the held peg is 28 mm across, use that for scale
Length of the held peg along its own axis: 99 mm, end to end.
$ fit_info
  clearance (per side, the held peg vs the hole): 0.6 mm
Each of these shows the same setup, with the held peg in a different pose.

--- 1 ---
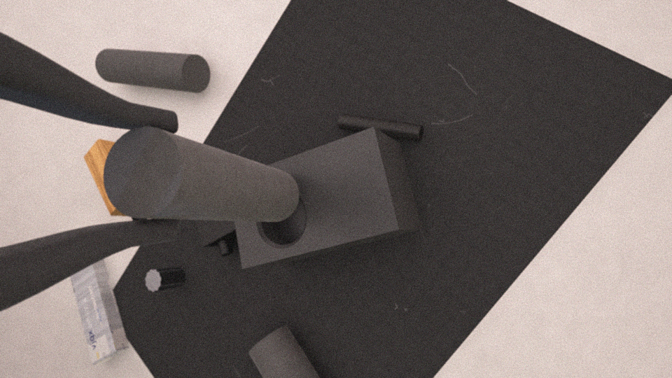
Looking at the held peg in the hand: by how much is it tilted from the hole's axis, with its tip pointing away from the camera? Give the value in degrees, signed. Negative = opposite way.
10
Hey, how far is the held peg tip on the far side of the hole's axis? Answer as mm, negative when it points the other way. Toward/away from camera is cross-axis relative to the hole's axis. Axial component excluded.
-0.5
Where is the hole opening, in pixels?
(280, 218)
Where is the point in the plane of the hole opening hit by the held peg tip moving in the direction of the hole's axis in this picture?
(283, 196)
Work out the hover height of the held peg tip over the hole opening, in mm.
8.8 mm

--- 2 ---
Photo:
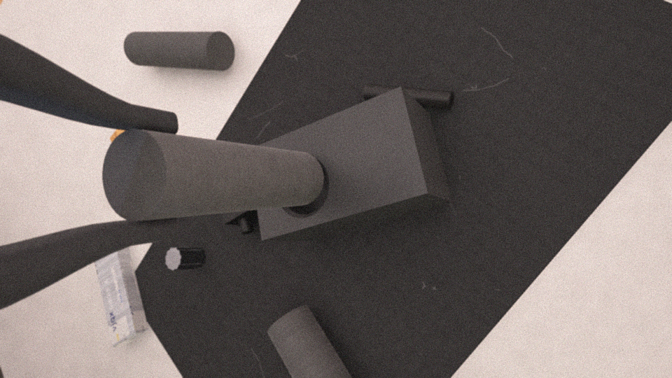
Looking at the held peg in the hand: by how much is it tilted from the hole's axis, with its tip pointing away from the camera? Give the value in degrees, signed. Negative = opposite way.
5
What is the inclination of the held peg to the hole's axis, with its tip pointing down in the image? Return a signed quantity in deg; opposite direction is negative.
-7
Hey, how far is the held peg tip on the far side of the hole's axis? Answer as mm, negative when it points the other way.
0.8
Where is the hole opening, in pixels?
(302, 186)
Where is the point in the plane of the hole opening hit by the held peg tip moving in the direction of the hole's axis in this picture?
(302, 179)
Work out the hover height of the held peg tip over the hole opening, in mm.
2.6 mm

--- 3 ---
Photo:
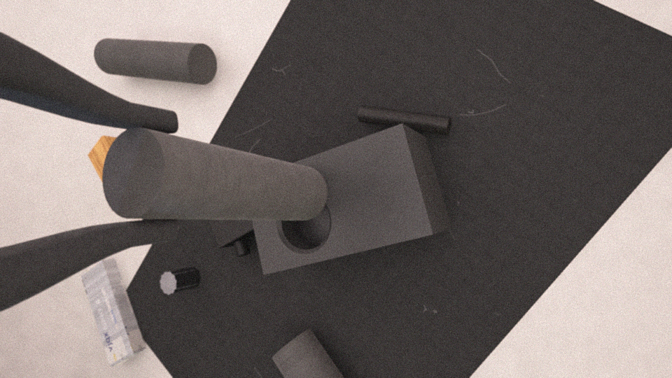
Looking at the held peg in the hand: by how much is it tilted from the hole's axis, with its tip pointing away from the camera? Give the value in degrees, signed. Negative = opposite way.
-1
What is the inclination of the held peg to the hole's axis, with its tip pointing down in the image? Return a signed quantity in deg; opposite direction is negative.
3
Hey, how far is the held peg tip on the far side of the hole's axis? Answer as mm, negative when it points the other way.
-1.6
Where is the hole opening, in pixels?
(302, 222)
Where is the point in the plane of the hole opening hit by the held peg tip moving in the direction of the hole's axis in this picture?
(304, 193)
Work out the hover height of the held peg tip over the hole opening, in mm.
0.9 mm

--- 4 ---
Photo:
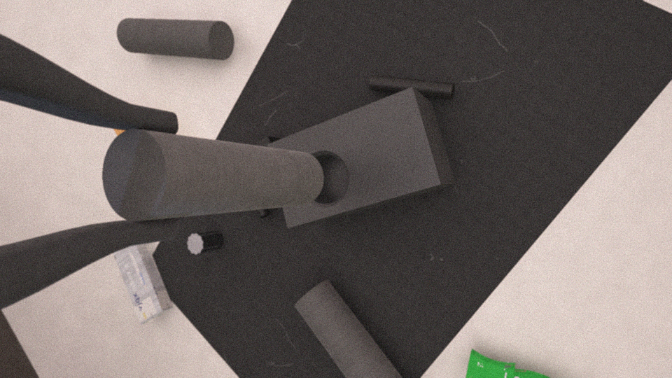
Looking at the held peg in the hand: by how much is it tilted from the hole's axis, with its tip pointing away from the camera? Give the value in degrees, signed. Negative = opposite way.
0
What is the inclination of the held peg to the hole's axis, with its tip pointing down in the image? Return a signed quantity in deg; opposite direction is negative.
0
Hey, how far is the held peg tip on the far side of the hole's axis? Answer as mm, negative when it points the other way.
0.0
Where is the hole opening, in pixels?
(323, 179)
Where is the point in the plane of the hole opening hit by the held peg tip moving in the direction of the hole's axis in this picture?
(323, 179)
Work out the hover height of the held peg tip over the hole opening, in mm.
26.4 mm
